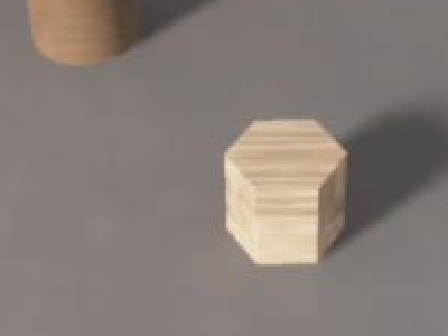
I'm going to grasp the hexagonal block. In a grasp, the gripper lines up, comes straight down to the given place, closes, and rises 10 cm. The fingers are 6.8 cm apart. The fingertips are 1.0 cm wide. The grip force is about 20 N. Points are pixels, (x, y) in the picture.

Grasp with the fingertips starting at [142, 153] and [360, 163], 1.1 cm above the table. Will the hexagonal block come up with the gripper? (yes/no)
no
